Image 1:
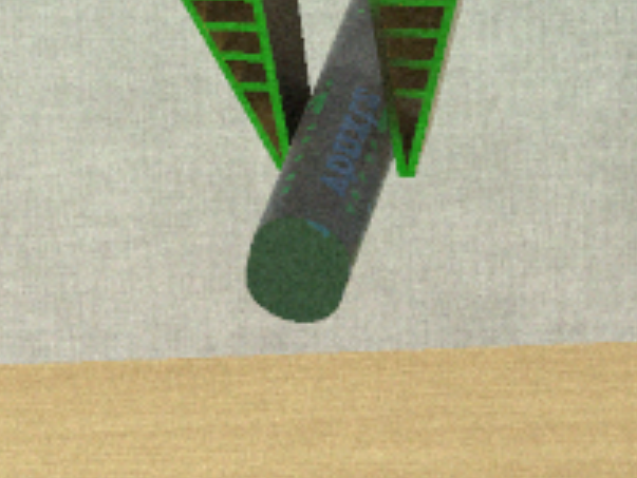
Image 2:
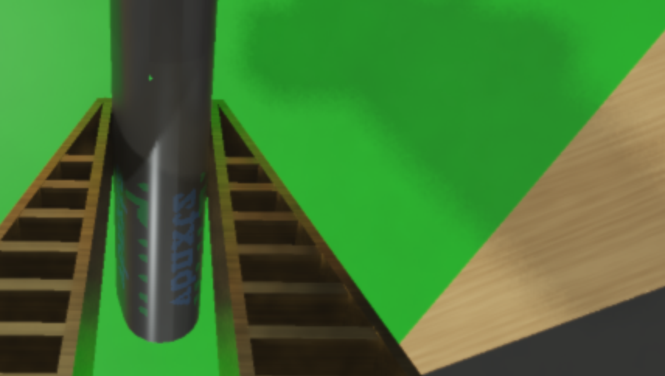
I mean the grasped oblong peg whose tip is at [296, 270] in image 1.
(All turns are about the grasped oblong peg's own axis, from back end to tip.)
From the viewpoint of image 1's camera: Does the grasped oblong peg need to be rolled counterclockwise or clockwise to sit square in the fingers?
Counterclockwise

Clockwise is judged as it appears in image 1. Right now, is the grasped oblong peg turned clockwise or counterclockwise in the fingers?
Clockwise
